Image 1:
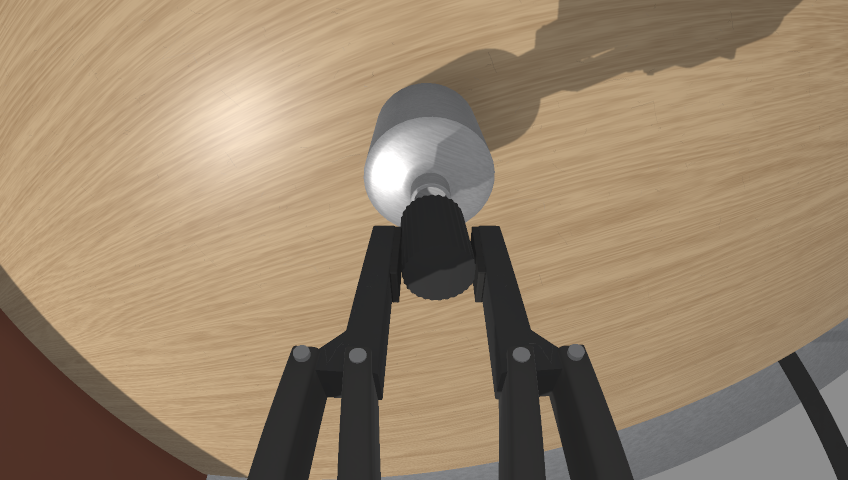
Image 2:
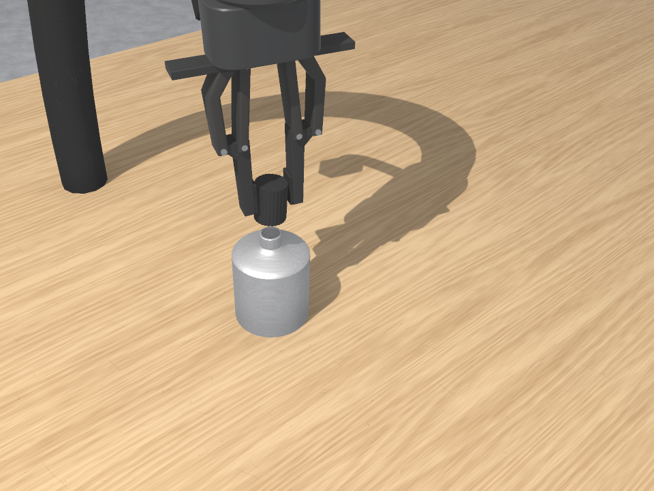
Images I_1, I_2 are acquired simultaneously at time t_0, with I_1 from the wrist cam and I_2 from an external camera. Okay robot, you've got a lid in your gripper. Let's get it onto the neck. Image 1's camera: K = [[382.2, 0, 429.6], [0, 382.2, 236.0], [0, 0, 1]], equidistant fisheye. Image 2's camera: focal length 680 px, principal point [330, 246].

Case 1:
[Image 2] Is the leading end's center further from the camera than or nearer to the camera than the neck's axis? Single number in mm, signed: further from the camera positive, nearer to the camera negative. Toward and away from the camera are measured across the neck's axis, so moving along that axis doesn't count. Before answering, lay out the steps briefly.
Image 2: leading end at [270, 216], neck at [270, 232]
Image 1: leading end at [432, 221], neck at [431, 201]
Let g be the gap along the axis, d the offset away from image 2's camera, and s the offset to the right in image 2
s ≈ -0.1 mm
In image 2 it looks 12.9 mm out along the axis: 0.79 g + 0.61 d = 12.9
In image 1 it looks 8.2 mm out along the axis: 0.52 g - 0.79 d + 0.32 s = 8.2
Solving: g = 16.2 mm, d = 0.2 mm
Answer: 0.2

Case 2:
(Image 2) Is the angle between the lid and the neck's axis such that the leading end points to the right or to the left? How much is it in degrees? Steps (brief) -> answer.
Leading end at [270, 216]
30 mm back along its center line: [271, 184]
If it were straight, that would be at [269, 185]
The difference has a component of 1.8 px to the right
At about 1.31 px/mm, that's 1.8 / 1.31 = 1.4 mm
Its rear end leans asin(1.4 / 30) = 3° that way, so its leading end points to the left
Answer: Left, 3°
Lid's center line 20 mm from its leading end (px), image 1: [436, 252]
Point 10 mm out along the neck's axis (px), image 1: [431, 214]
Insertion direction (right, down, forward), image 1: [-0.03, -0.60, 0.80]
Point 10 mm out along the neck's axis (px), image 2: [270, 223]
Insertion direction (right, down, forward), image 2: [-0.04, 0.78, 0.63]
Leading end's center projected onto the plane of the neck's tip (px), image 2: [270, 232]
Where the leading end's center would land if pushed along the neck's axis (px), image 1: [430, 201]
